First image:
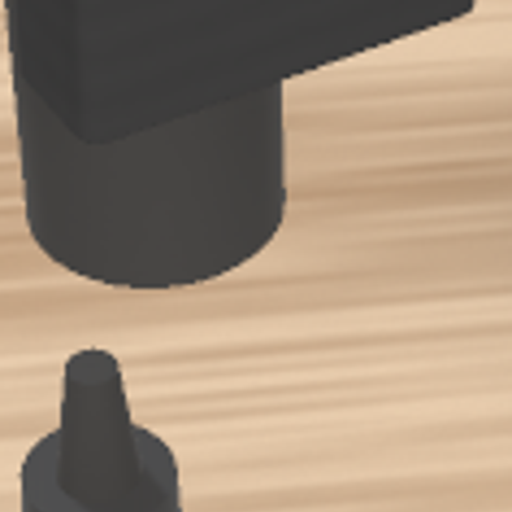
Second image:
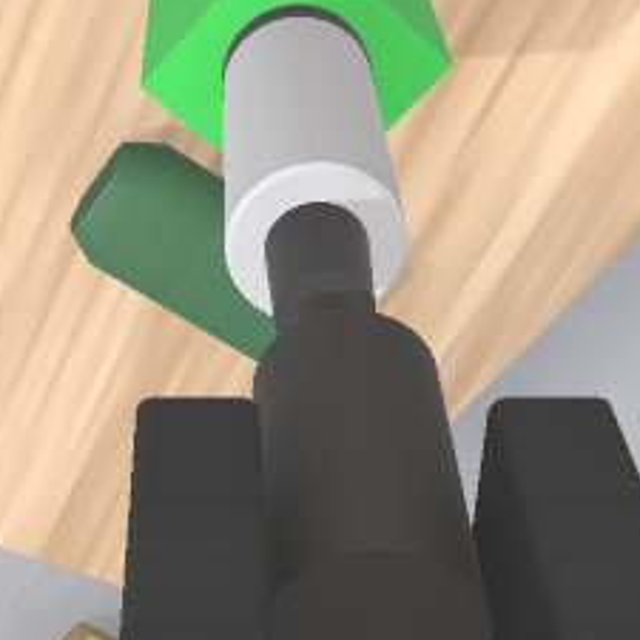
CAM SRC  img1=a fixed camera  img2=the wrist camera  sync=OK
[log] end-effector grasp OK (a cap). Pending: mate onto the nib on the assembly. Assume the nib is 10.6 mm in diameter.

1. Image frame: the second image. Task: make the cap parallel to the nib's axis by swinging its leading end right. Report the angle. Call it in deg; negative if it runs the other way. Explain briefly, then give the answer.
Leading end at (345, 386)
20 mm back along its center line: (364, 550)
If it were straight, that would be at (366, 547)
The difference has a component of 2.1 px left
At about 14.45 px/mm, that's 2.1 / 14.45 = 0.1 mm
Its tail end leans asin(0.1 / 20) = 0° that way
Final answer: 0
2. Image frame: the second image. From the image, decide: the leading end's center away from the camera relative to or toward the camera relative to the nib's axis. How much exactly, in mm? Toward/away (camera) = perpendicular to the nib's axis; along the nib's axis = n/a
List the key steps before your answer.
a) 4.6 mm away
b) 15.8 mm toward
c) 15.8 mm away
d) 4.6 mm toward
The second image: leading end at (345, 386), nib at (330, 366)
The first image: leading end at (156, 207), nib at (91, 366)
Let g be the gap along the axis, d the offset away from the second image's camera, and s the offset to the right in the second image
s ≈ 1.0 mm
In the second image it looks 1.8 mm out along the axis: 0.55 g + 0.84 d - 0.01 s = 1.8
In the first image it looks 8.9 mm out along the axis: 0.75 g - 0.38 d - 0.54 s = 8.9
Solving: g = 10.3 mm, d = -4.6 mm
Final answer: d
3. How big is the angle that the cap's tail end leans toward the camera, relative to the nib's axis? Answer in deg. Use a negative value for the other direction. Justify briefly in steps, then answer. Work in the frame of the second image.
If it were straight, the cap would be seen about 34° from end-on
It's seen about 35° from end-on
Its tail end leans 35 - 34 = 1° away from the camera, so its leading end points toward the camera
Final answer: -1
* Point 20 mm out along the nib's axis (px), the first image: (73, 94)
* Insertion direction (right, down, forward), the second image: [0.00, -0.58, 0.81]
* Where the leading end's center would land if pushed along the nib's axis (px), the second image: (336, 320)
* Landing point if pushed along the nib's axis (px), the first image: (162, 341)
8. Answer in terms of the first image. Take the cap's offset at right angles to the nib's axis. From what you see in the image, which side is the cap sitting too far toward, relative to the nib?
The right
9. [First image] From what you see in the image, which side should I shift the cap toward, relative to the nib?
The left
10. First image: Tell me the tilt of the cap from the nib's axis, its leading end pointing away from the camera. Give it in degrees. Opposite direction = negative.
0
